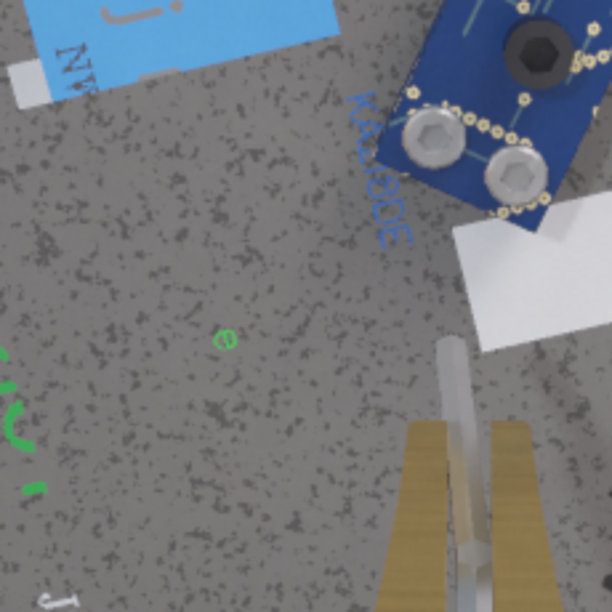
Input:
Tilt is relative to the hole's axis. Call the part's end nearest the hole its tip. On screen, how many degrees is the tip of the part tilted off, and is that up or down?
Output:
19°, up

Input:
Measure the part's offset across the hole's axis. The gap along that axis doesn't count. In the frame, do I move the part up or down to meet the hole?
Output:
up

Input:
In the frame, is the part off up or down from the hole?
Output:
down

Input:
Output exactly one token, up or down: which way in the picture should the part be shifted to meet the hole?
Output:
up

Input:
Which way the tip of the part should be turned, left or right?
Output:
It should be turned to the right.

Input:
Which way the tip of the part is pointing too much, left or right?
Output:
It points too much to the left.

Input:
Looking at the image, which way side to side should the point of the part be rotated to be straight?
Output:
Right

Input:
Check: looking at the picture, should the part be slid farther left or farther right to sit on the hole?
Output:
Farther right
